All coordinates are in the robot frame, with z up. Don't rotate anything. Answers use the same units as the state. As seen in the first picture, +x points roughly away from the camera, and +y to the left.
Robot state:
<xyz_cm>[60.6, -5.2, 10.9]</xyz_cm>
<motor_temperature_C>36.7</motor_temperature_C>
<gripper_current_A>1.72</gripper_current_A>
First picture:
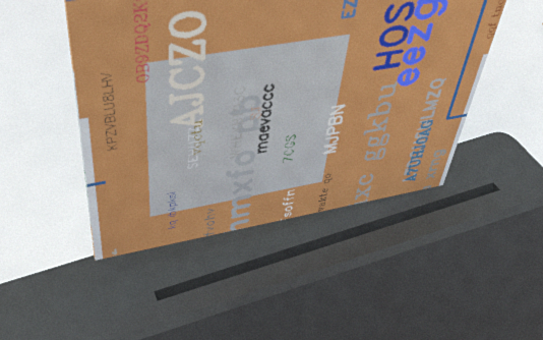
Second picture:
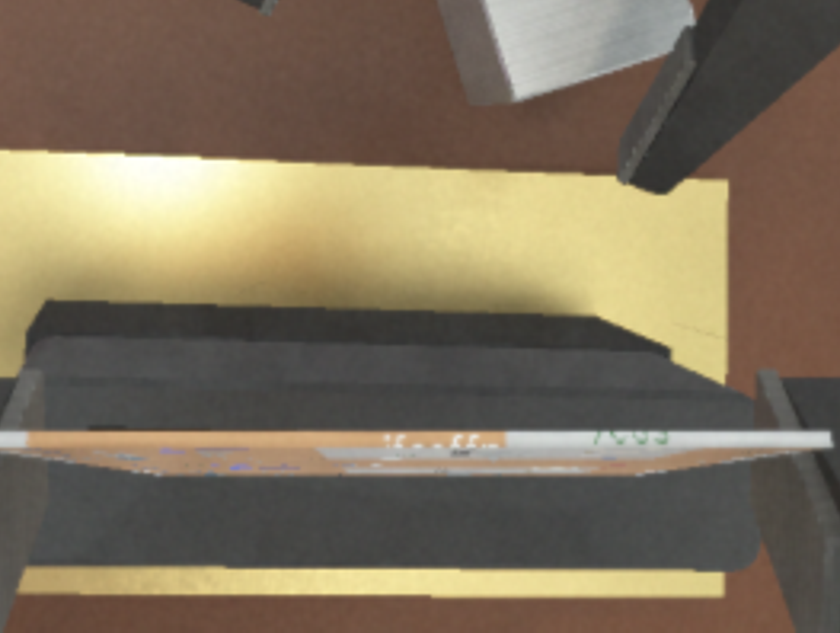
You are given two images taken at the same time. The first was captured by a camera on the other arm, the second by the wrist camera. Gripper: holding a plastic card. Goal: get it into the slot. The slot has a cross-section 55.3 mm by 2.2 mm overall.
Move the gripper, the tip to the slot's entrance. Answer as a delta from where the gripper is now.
[0.0, -0.7, -0.5]
